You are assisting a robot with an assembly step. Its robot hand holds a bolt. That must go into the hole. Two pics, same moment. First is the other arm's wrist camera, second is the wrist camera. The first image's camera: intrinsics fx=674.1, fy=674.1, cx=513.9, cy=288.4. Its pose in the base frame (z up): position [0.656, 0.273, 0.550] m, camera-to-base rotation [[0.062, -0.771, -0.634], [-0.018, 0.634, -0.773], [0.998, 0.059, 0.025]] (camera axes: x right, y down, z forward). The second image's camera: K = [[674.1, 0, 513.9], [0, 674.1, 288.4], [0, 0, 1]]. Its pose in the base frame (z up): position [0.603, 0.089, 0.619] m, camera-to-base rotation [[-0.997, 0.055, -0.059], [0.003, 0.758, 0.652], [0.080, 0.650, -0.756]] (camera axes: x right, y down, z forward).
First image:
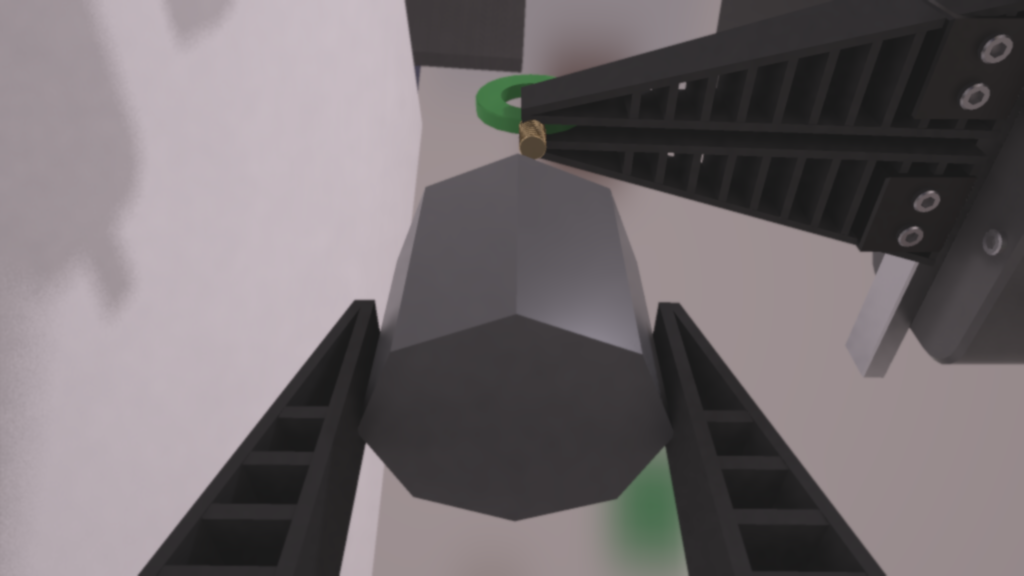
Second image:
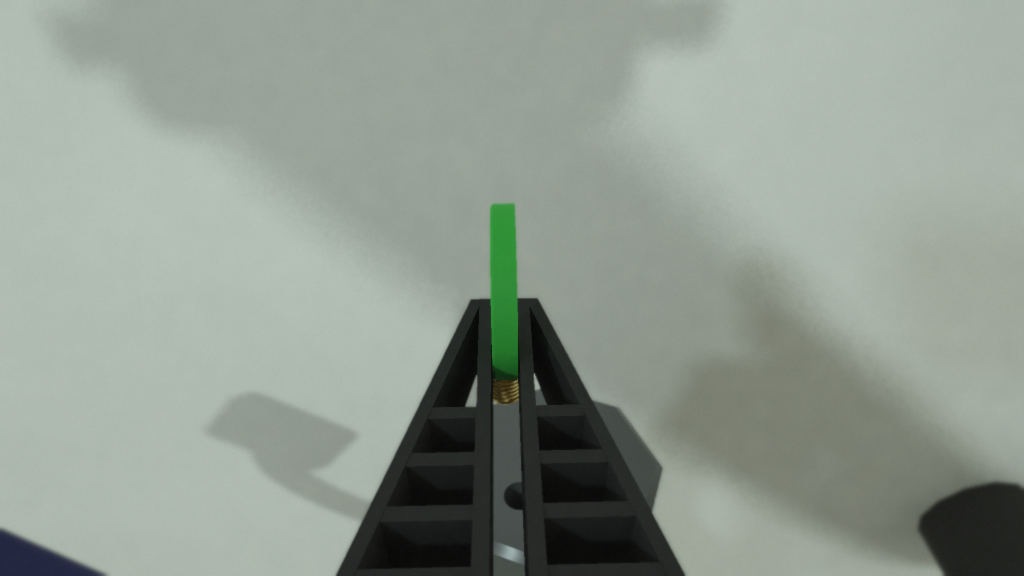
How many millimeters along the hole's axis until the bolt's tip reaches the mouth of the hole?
21.9 mm
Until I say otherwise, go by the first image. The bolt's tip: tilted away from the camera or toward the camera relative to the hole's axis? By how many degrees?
0°
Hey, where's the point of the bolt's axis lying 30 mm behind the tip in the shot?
x=530, y=81
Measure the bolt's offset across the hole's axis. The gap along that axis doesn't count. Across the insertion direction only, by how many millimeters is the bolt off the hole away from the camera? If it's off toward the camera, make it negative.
-2.2 mm
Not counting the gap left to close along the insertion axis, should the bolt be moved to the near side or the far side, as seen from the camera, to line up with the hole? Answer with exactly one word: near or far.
far
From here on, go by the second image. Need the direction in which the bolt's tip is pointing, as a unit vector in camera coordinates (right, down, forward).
[0.00, 0.76, 0.64]
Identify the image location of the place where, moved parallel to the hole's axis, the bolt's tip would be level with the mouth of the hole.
x=507, y=479
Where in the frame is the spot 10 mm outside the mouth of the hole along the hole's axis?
x=519, y=459
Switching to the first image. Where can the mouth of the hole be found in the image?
x=554, y=226
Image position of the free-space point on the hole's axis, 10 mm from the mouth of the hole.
x=551, y=193
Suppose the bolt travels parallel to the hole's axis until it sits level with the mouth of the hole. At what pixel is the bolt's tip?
x=534, y=216
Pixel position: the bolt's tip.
x=532, y=148
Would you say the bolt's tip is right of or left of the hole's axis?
left
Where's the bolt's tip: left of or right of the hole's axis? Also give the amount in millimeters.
left, 2.9 mm
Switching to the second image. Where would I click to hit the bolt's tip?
x=505, y=392
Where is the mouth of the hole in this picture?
x=519, y=495
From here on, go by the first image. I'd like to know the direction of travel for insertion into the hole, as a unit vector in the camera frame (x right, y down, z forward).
[-0.01, 0.63, -0.77]
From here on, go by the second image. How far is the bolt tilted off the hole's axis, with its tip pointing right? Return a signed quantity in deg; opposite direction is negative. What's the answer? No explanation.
0
